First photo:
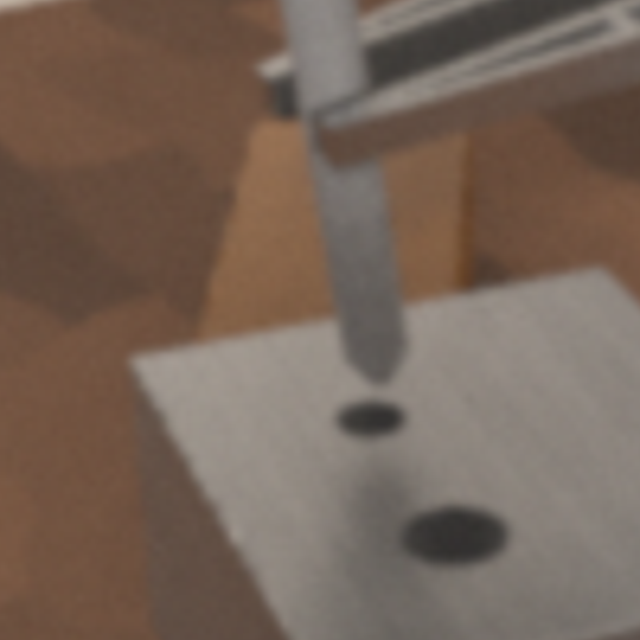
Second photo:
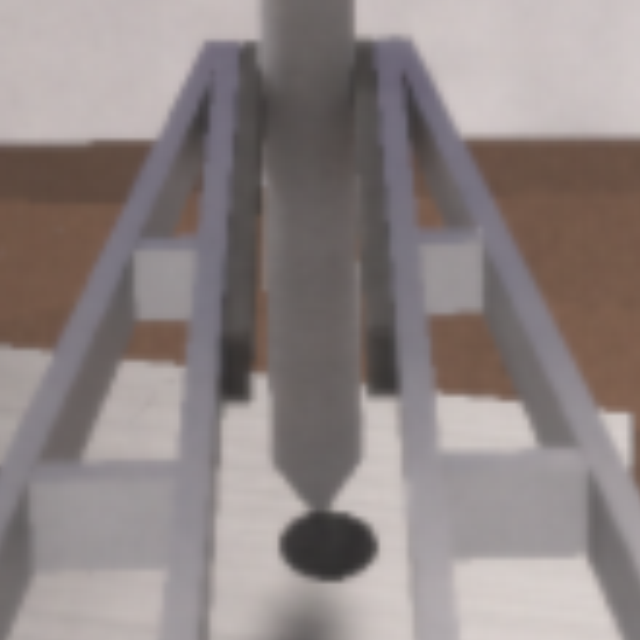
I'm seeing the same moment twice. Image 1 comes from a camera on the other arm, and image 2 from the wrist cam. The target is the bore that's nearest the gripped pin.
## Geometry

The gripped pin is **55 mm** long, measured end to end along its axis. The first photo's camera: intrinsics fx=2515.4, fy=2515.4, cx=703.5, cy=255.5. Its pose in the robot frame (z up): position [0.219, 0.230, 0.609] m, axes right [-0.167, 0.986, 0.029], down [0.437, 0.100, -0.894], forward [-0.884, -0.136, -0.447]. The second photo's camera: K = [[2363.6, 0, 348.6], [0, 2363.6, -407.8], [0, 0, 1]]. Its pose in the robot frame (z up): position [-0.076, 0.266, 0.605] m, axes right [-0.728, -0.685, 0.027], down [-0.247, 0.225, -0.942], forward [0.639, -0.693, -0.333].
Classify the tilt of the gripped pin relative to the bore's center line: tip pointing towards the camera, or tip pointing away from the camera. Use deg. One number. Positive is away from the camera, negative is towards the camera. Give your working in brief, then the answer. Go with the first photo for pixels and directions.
If it were straight, the gripped pin would be seen about 61° from end-on
It's seen about 55° from end-on
Its top leans 61 - 55 = 6° towards the camera, so its tip points away from the camera
Answer: 6

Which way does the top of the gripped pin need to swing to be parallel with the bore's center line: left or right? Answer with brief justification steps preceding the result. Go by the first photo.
Tip at (381, 382)
30 mm back along its center line: (336, 112)
If it were straight, that would be at (372, 94)
The difference has a component of 35.8 px left
At about 11.2 px/mm, that's 35.8 / 11.2 = 3.2 mm
Its top leans asin(3.2 / 30) = 6° that way, so its tip points right
Answer: Right

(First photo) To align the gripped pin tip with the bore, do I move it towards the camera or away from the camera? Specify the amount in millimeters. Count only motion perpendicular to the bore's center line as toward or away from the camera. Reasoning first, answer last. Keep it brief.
The first photo: tip at (381, 382), bore at (371, 419)
The second photo: tip at (318, 505), bore at (328, 545)
Let g be the gap along the axis, d the offset away from the first photo's camera, and s the offset to the right in the first photo
s ≈ 1.1 mm
In the first photo it looks 3.5 mm out along the axis: 0.86 g + 0.5 d = 3.5
In the second photo it looks -0.8 mm across the axis (right is positive): 0.9 d - 0.43 s = -0.8
Solving: g = 4.3 mm, d = -0.4 mm
Answer: Away, 0.4 mm
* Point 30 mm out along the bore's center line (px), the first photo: (361, 135)
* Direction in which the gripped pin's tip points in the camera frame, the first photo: [0.06, 0.83, 0.55]
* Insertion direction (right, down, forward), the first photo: [-0.03, 0.89, 0.45]
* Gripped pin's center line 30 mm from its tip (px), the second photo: (308, 103)
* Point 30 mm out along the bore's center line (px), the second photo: (339, 181)
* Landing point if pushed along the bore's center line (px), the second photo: (316, 553)
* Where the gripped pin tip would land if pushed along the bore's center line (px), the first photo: (382, 420)

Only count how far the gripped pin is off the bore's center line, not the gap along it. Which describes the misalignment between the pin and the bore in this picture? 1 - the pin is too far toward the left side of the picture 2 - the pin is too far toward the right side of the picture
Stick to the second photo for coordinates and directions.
1

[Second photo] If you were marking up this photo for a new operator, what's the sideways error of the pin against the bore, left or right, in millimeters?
Left, 0.8 mm
